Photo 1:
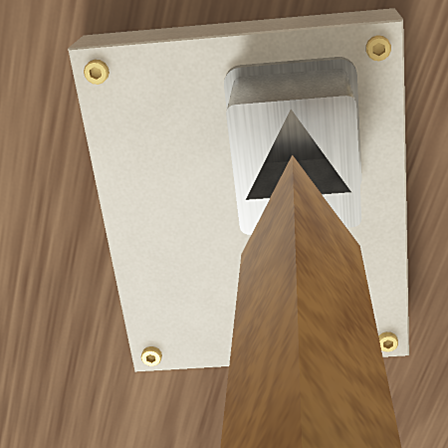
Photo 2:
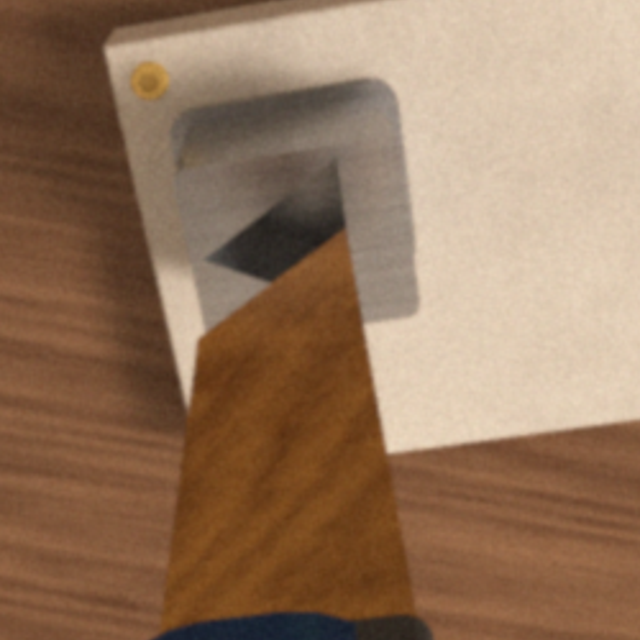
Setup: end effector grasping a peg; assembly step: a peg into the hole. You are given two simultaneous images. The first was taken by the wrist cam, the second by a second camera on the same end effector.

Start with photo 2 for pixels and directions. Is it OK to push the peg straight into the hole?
Yes. It's lined up and straight, so slide it straight in.
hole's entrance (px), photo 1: (295, 168)
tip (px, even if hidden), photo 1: (297, 216)
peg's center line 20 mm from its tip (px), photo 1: (300, 282)
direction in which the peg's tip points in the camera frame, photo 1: [0.02, -0.38, 0.92]
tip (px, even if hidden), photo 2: (304, 317)
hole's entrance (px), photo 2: (299, 245)
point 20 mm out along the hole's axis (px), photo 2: (304, 318)
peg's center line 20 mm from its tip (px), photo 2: (311, 418)
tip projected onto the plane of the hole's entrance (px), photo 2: (299, 245)
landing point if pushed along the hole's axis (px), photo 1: (295, 168)
